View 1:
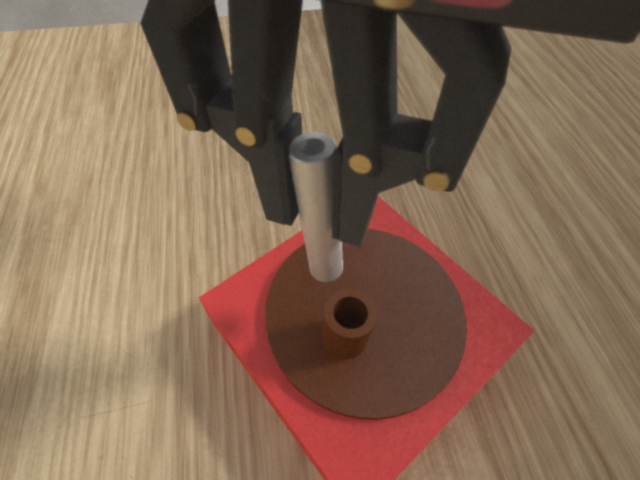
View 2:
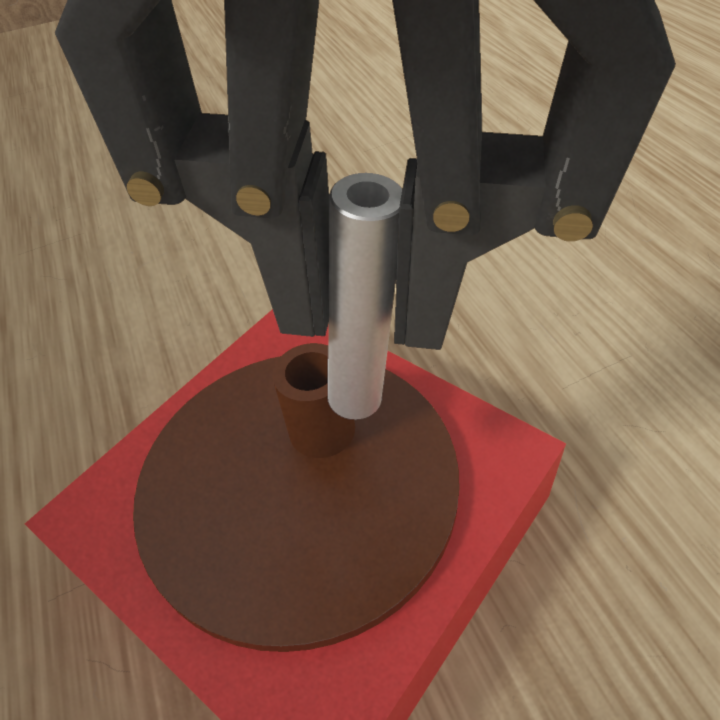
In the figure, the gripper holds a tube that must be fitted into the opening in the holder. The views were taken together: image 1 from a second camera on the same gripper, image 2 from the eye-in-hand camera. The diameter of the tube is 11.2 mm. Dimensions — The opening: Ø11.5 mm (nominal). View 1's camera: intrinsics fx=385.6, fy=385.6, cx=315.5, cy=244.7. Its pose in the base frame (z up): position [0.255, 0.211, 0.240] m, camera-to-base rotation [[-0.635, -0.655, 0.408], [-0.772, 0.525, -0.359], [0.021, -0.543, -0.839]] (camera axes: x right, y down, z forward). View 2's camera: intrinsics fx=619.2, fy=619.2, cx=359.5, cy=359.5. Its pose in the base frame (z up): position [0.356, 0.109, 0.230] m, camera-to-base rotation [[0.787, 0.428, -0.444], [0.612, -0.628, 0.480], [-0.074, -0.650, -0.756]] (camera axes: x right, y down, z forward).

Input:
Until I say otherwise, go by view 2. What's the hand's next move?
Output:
Tilt the tube's back end 6° left and 3° away from the camera, pivoting on its bottom. Move the tube 8.7 mm left and 13.5 mm away from the camera. Then slide it straight in.
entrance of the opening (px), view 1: (350, 312)
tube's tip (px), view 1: (326, 267)
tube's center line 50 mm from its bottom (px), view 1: (312, 149)
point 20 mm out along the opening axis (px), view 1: (357, 284)
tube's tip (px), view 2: (354, 396)
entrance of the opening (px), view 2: (309, 370)
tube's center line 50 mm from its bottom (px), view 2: (367, 199)
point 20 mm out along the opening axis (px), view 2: (296, 308)
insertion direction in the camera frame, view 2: [0.07, 0.65, 0.76]
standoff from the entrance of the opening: 5.0 mm
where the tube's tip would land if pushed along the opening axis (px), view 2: (356, 410)
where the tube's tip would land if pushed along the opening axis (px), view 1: (325, 274)

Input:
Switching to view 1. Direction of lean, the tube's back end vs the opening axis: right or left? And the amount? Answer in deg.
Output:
left, 7°

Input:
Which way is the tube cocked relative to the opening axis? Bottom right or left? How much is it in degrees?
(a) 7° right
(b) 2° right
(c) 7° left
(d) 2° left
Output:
a
